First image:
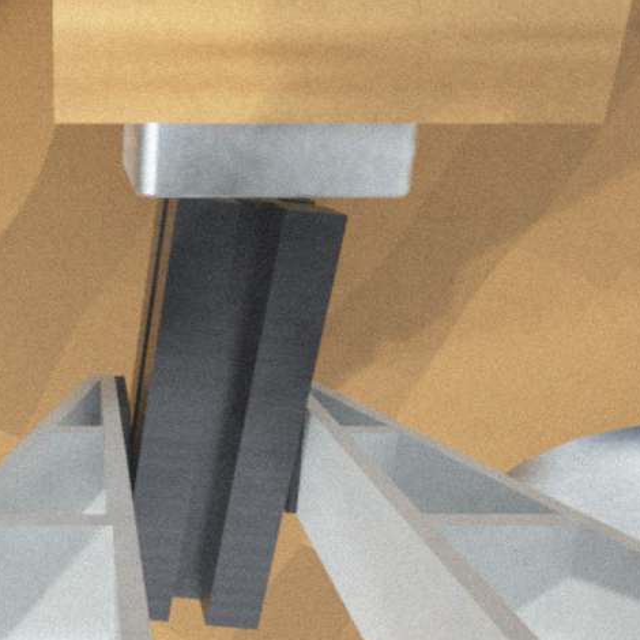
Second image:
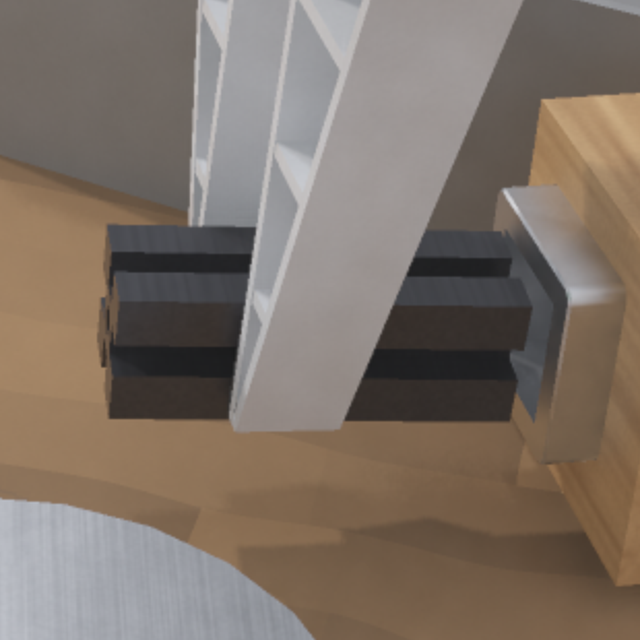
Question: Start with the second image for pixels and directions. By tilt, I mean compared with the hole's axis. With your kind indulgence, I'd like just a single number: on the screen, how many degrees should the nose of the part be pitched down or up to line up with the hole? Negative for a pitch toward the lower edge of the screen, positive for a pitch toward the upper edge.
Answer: +5.3°
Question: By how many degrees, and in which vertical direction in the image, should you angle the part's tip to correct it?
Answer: 5.3° up
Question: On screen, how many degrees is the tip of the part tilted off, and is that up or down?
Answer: 5.3°, down
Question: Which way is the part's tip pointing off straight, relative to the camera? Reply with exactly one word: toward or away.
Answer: toward
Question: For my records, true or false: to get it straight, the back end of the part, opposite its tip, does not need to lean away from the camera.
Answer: True
